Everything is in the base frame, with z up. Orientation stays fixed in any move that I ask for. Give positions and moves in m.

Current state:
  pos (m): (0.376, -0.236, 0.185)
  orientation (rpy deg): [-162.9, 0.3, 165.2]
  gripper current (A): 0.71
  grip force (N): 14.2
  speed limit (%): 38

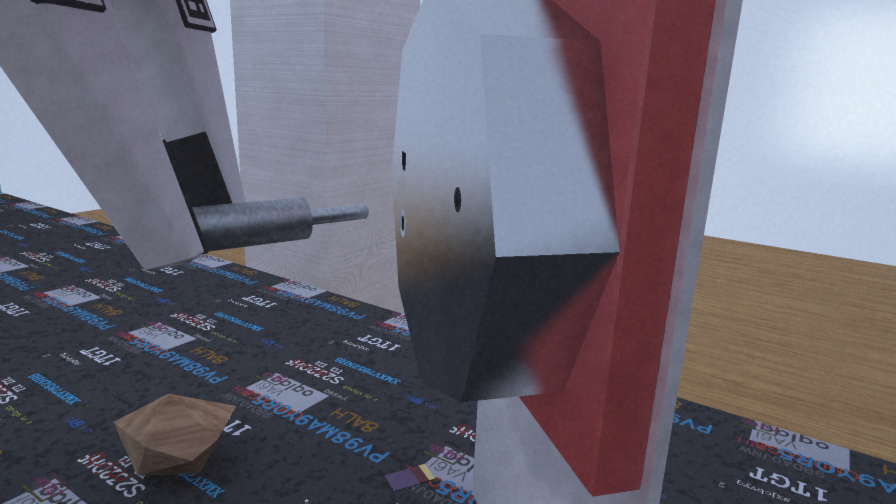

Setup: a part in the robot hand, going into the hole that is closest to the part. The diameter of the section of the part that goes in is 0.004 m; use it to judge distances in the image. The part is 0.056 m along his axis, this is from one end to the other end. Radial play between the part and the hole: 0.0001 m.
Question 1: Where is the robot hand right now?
(0.376, -0.236, 0.185)
